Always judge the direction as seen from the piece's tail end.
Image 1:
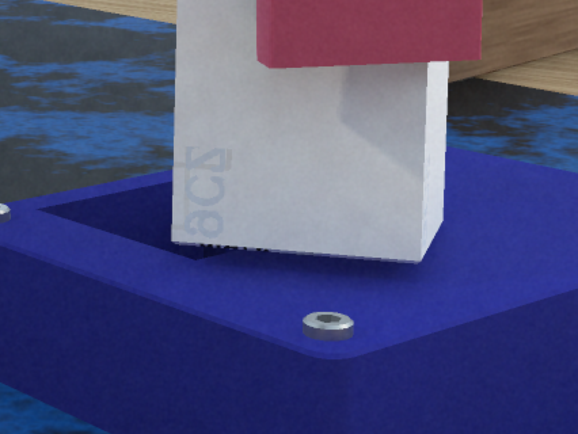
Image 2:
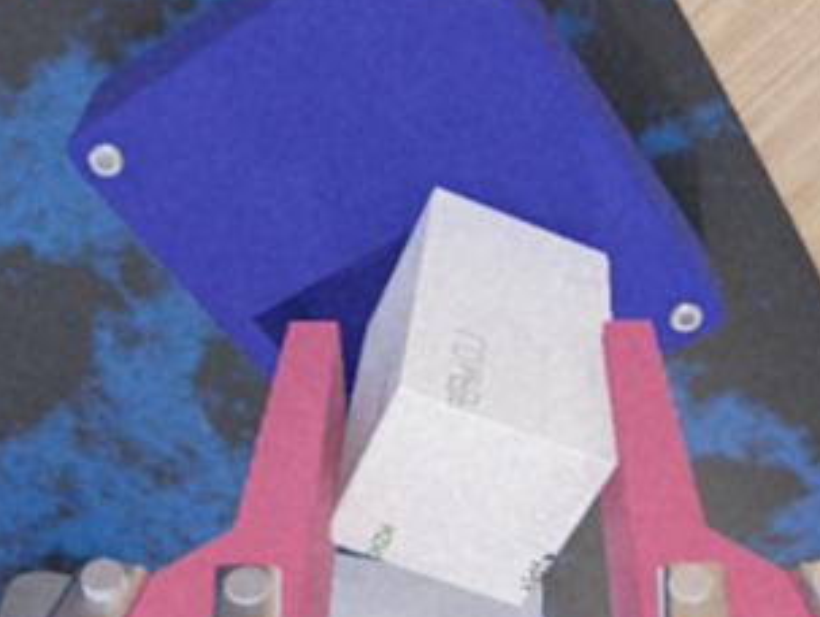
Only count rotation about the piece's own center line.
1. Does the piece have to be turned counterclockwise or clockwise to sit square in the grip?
Counterclockwise
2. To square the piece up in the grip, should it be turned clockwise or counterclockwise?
Counterclockwise
